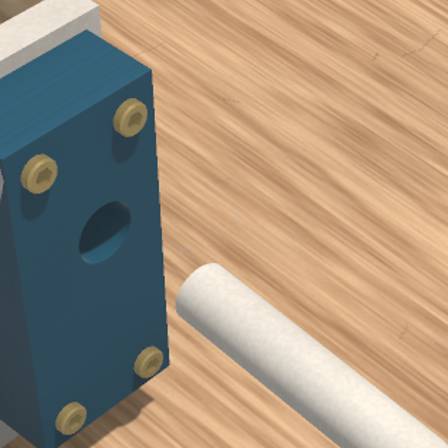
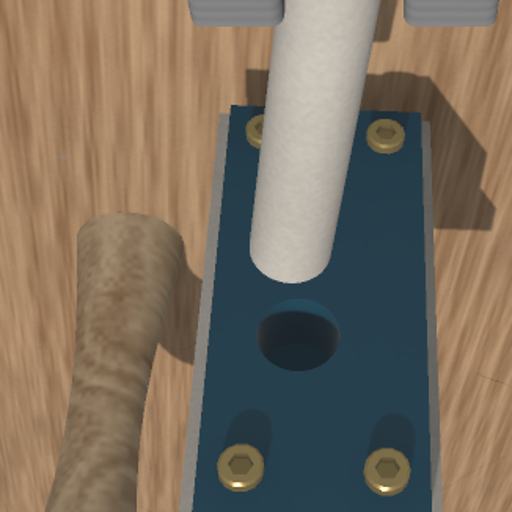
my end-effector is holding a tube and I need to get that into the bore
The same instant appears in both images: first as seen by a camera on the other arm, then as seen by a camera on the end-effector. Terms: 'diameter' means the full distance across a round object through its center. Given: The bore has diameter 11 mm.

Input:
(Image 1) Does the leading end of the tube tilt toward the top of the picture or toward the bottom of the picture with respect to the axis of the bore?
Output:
up
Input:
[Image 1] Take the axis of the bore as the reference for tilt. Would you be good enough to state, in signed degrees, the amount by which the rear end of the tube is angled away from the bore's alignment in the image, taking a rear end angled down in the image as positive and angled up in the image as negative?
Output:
+4°
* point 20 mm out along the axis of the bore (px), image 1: [196, 294]
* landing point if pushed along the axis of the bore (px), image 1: [111, 230]
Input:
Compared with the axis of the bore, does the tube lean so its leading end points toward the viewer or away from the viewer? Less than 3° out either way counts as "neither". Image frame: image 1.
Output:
neither
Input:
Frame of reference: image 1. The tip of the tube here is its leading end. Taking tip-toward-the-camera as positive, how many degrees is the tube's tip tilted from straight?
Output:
-2 degrees
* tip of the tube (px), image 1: [200, 291]
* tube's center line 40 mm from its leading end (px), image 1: [385, 439]
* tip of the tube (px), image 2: [290, 248]
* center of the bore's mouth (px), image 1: [105, 232]
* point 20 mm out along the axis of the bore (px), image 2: [300, 249]
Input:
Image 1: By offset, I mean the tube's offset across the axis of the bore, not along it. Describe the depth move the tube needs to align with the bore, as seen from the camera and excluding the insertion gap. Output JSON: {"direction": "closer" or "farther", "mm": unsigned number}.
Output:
{"direction": "closer", "mm": 1.0}
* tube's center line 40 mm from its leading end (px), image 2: [325, 22]
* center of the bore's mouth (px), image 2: [298, 334]
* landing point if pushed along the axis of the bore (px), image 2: [288, 331]
